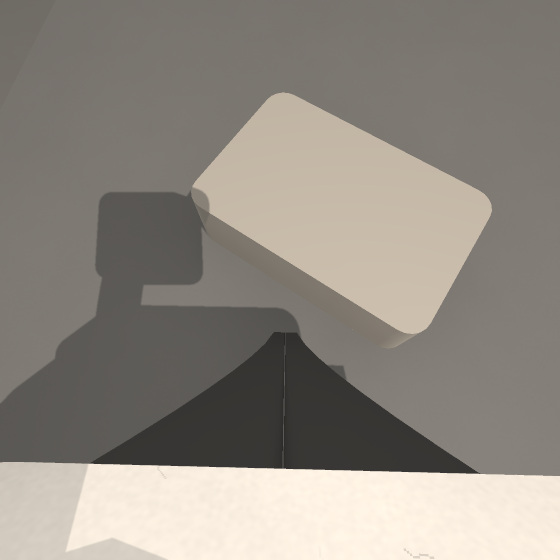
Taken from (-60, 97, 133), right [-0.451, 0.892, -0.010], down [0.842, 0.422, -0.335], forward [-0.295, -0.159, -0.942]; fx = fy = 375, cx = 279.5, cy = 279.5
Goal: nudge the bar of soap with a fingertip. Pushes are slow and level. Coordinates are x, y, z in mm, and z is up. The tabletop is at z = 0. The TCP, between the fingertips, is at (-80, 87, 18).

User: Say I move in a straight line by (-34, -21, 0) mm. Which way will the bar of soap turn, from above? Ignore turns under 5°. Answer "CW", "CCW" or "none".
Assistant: CW

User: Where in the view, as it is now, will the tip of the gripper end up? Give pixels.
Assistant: (276, 221)

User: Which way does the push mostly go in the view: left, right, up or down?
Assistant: up

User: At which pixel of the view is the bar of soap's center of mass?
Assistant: (334, 217)

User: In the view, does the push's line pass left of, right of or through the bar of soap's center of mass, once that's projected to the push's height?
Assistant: Left of it
